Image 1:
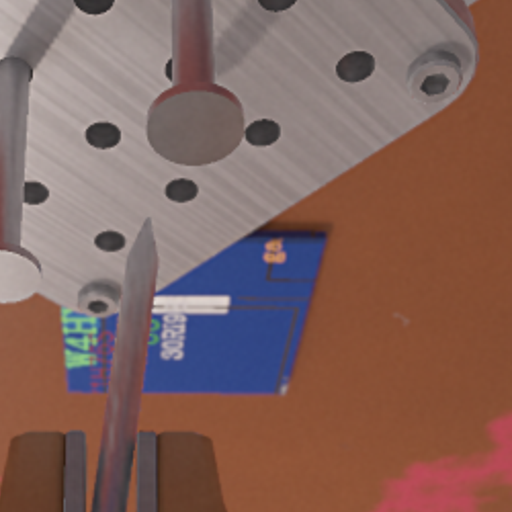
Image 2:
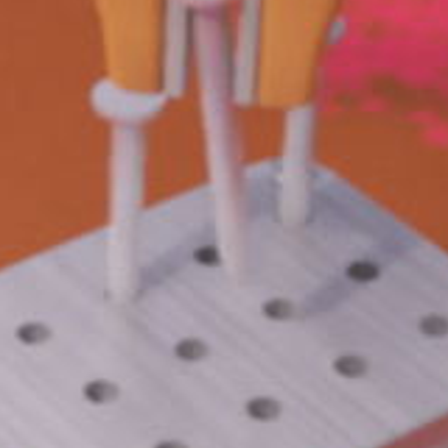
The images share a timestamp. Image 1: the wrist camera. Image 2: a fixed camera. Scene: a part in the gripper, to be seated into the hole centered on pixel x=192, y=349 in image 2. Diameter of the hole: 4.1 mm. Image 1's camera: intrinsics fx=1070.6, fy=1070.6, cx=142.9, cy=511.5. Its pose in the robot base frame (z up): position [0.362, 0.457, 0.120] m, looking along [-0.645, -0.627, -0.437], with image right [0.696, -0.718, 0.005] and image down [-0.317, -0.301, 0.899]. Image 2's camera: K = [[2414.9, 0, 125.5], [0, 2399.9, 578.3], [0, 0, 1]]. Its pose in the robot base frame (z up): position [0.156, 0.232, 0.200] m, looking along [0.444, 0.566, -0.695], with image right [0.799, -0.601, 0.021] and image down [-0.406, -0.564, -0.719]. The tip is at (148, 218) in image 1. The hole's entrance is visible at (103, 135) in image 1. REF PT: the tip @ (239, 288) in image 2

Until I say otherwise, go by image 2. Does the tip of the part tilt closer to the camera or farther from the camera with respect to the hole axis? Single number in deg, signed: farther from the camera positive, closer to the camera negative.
5
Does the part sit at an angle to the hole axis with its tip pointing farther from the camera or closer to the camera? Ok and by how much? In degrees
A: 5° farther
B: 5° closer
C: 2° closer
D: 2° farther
A
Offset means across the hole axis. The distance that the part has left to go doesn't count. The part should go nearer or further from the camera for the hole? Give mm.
Further, 2.1 mm.
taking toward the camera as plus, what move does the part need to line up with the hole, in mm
-2.1 mm
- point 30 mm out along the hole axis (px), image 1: (99, 356)
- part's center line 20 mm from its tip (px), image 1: (126, 379)
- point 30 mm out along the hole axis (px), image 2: (203, 125)
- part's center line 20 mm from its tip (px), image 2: (224, 144)
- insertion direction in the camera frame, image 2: [-0.02, 0.72, 0.69]
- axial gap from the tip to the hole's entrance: 10.7 mm
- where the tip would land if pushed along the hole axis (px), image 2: (234, 363)
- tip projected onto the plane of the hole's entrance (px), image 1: (147, 146)
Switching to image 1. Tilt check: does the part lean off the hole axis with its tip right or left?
right
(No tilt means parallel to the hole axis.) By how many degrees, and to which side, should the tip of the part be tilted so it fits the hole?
7° to the left
